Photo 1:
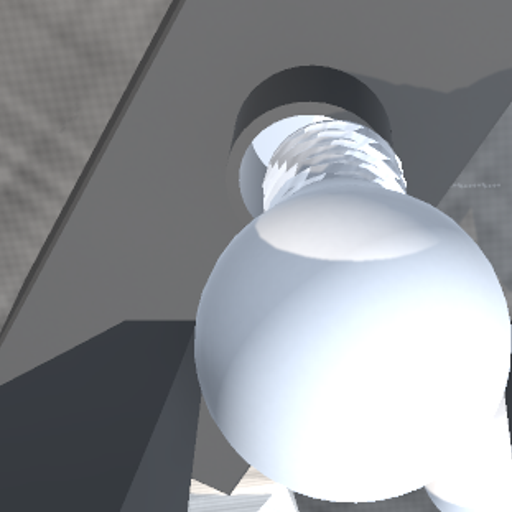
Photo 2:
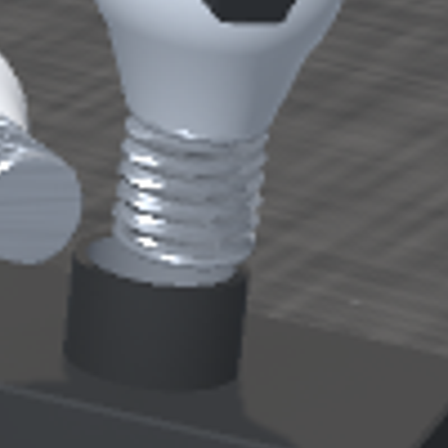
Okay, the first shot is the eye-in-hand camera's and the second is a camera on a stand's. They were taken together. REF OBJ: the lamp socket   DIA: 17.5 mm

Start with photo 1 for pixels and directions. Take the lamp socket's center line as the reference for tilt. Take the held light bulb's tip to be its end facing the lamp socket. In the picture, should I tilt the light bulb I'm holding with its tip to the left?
No

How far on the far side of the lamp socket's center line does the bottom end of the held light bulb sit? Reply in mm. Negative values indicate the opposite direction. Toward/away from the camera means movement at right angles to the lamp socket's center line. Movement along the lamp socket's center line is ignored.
-1.6

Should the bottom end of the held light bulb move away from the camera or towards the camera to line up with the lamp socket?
away

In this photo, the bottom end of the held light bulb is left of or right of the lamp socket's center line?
right

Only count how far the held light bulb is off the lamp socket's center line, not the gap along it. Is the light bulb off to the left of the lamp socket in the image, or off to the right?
It's off to the right.
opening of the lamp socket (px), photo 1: (310, 181)
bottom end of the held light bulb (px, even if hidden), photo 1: (333, 182)
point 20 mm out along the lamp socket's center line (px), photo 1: (304, 260)
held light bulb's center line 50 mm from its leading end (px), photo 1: (363, 434)
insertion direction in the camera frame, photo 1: [0.00, -0.54, 0.84]
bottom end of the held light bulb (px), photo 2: (182, 243)
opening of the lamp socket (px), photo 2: (161, 259)
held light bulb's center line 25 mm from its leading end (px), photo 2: (207, 44)
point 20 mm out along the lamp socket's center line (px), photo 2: (178, 97)
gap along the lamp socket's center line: 3.2 mm
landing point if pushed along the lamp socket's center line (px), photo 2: (179, 268)
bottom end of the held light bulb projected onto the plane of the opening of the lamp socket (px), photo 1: (333, 171)

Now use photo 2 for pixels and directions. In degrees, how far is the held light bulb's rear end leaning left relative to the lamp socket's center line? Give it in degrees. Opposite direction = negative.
-1

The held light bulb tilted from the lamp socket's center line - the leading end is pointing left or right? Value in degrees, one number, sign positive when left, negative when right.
1
